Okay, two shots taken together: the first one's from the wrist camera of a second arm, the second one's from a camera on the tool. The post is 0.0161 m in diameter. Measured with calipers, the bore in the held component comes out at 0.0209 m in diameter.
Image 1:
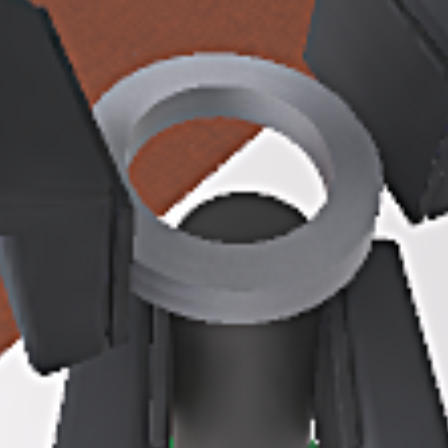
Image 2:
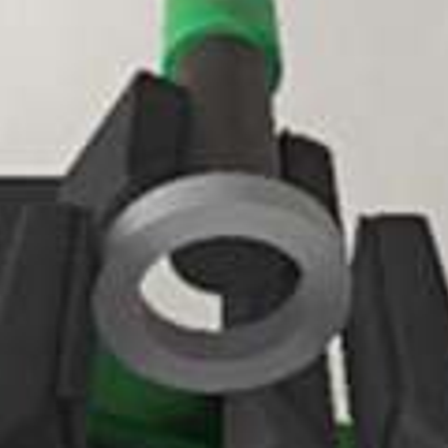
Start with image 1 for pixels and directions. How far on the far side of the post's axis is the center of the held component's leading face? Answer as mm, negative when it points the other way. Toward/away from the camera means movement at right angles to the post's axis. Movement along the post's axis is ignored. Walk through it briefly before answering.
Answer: Image 1: leading end at [225, 190], post at [247, 251]
Image 2: leading end at [220, 269], post at [227, 249]
Let g be the gap along the axis, d the offset away from image 1's camera, and s the offset to the right in image 1
s ≈ -2.4 mm
In image 1 it looks 5.7 mm out along the axis: 0.63 g + 0.77 d + 0.01 s = 5.7
In image 2 it looks 2.2 mm out along the axis: 0.7 g - 0.61 d + 0.37 s = 2.2
Solving: g = 6.4 mm, d = 2.2 mm
=> +2.2

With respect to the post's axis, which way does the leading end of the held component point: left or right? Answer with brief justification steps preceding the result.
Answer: Leading end at [225, 190]
10 mm back along its center line: [233, 120]
If it were straight, that would be at [226, 119]
The difference has a component of 7.2 px right
At about 10.17 px/mm, that's 7.2 / 10.17 = 0.7 mm
Its tail end leans asin(0.7 / 10) = 4° that way, so its leading end points left
=> Left
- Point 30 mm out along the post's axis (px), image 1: [254, 26]
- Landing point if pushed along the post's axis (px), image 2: [220, 231]
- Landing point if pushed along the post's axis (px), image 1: [224, 233]
